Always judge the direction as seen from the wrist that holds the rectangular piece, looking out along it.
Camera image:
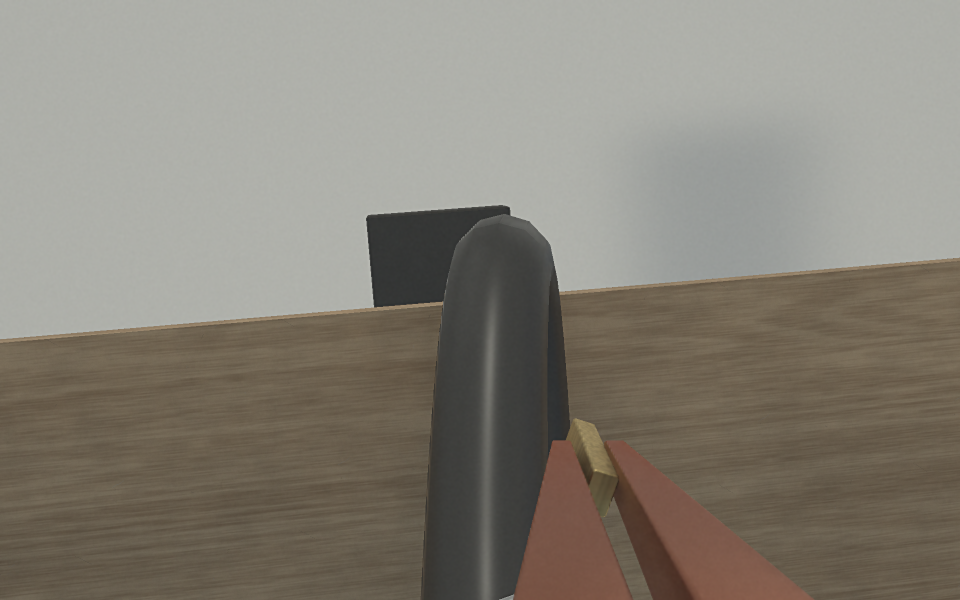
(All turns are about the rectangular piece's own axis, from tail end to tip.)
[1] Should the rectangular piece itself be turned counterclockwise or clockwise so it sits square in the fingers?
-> counterclockwise

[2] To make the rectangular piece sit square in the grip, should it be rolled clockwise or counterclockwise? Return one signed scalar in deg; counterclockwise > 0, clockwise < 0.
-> 18
